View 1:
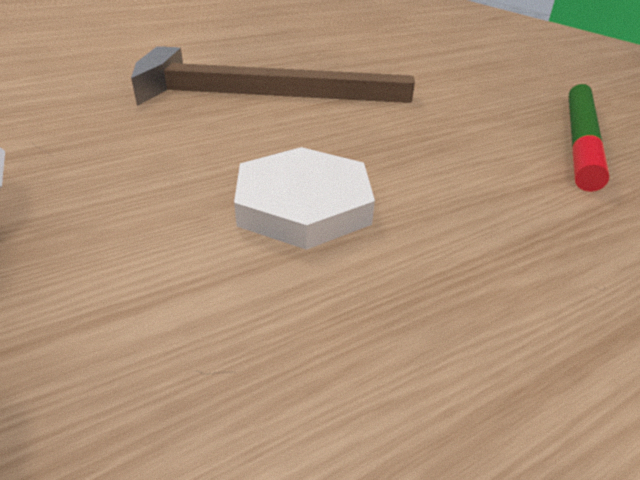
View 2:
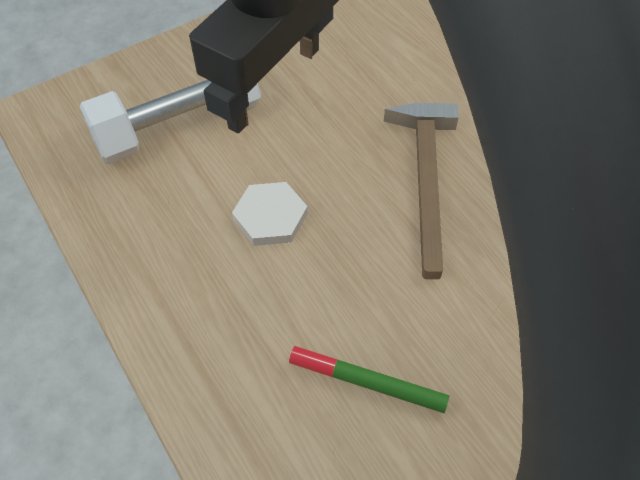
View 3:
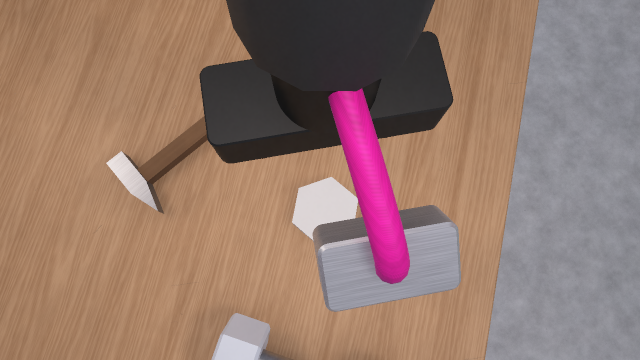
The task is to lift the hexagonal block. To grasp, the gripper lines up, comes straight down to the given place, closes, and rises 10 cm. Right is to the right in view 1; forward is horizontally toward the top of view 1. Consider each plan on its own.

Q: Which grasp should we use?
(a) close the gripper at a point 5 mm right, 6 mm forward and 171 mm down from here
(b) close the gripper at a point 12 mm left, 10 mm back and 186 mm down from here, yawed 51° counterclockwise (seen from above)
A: (b)

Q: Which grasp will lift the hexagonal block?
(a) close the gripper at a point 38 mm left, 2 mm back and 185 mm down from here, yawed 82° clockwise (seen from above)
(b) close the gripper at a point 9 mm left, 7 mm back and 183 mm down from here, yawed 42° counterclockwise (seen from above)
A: (b)

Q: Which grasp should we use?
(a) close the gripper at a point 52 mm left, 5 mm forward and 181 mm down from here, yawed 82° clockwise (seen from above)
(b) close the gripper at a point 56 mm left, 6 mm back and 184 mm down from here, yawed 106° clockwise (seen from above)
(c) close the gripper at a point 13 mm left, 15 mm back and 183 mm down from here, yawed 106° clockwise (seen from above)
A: (c)

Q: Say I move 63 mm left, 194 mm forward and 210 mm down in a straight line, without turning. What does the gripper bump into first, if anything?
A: The hammer

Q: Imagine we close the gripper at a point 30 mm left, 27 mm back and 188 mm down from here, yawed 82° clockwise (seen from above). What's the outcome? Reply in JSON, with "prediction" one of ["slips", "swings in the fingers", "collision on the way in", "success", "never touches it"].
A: {"prediction": "collision on the way in"}

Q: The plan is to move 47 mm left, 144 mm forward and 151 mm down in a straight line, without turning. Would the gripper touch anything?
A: No
